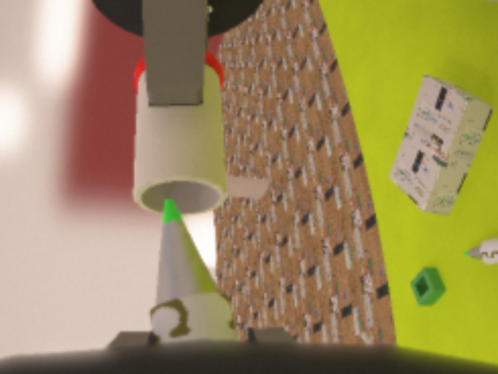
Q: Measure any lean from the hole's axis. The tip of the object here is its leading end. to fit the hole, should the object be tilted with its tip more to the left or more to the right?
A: right
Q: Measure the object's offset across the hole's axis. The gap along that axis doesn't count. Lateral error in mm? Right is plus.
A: -3 mm
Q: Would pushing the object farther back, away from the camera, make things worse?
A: No
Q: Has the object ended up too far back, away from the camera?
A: No
